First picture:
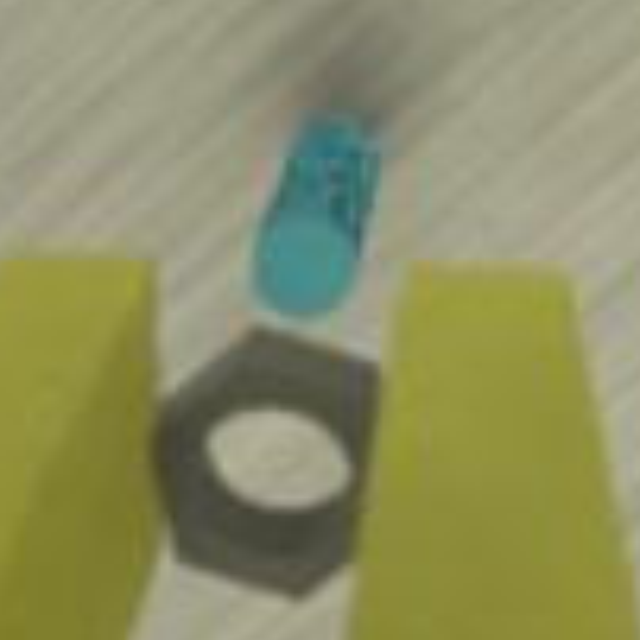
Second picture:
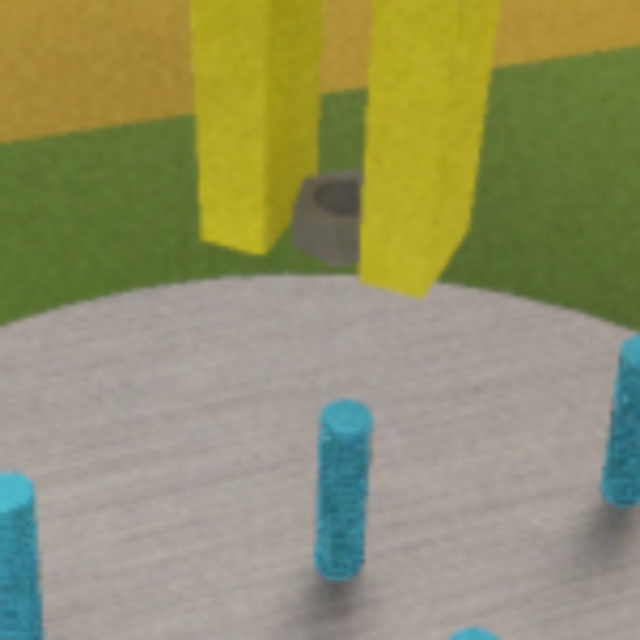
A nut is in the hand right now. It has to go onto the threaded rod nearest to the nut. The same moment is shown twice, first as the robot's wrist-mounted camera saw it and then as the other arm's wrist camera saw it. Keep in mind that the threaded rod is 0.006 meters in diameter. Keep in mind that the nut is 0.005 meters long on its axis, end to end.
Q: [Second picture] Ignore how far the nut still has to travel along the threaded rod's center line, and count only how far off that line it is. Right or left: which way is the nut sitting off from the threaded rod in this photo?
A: left
